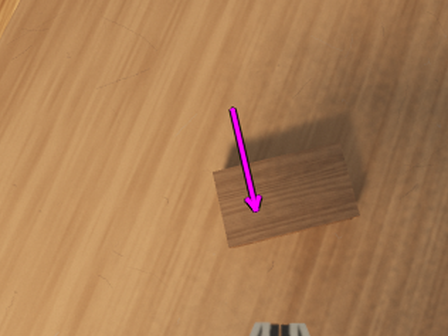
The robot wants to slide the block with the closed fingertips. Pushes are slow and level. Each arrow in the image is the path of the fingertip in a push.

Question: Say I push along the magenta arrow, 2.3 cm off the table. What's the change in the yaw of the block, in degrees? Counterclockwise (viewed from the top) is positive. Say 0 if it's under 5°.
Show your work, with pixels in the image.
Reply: The push goes from [232, 109] to [255, 209].
In the image, it goes mostly down.
The center of mass is at [285, 196].
The push's line passes left of the center of mass.
Pushing down, left of the center of mass, turns it counterclockwise.
Answer: 50
